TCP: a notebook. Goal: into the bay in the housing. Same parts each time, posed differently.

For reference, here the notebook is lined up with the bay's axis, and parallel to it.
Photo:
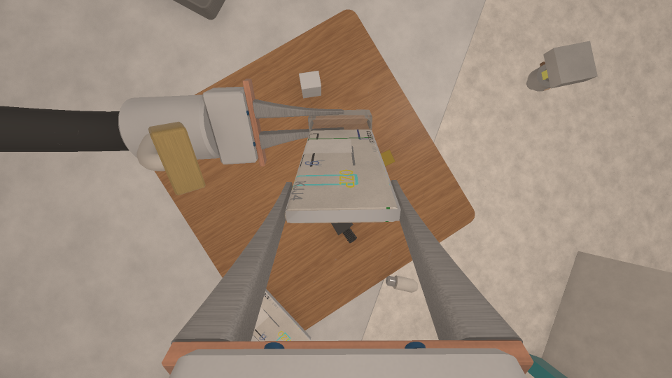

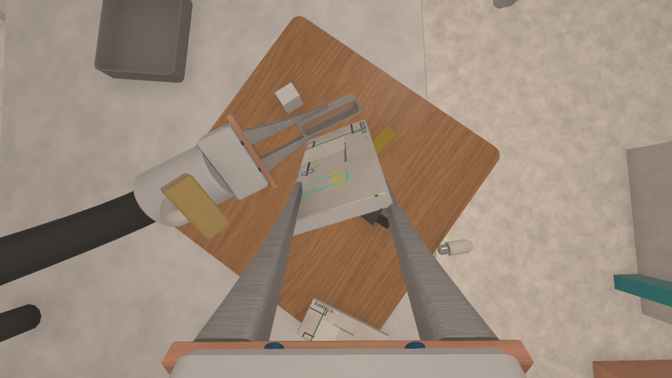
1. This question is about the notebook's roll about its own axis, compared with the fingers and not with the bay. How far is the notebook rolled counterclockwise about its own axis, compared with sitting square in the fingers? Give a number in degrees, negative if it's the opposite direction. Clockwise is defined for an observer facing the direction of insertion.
20
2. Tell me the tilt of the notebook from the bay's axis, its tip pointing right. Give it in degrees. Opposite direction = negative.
7
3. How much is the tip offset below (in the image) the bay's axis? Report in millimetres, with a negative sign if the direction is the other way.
8.8
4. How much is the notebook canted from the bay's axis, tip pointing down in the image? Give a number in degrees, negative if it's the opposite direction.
-3
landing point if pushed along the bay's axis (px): (333, 126)
